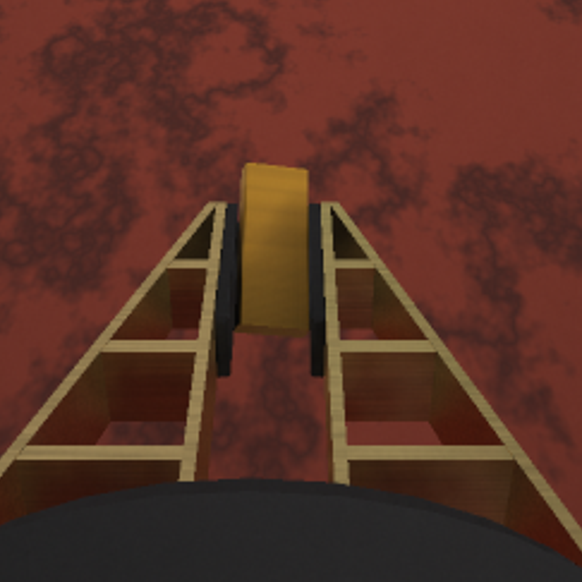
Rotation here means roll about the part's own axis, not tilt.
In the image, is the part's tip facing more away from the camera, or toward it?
away
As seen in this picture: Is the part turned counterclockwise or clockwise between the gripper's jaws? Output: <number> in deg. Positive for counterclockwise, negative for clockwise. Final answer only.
-15
